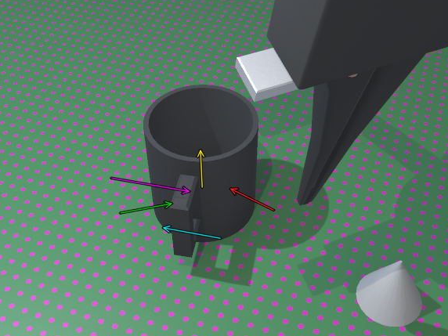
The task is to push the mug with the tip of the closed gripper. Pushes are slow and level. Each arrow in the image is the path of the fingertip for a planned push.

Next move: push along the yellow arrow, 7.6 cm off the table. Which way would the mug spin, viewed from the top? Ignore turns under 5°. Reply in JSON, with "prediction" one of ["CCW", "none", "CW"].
{"prediction": "none"}
